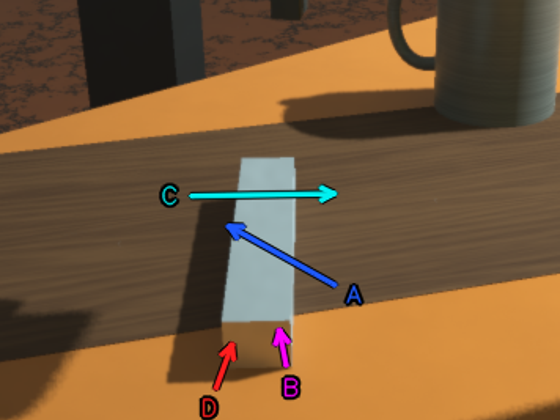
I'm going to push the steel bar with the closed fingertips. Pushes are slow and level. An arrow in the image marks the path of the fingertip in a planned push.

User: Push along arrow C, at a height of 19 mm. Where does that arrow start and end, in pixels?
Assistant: From (191, 196) to (333, 193)

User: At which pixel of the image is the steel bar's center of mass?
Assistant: (263, 249)

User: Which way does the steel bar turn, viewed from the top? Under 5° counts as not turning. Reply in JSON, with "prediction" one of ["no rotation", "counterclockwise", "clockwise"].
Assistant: {"prediction": "clockwise"}
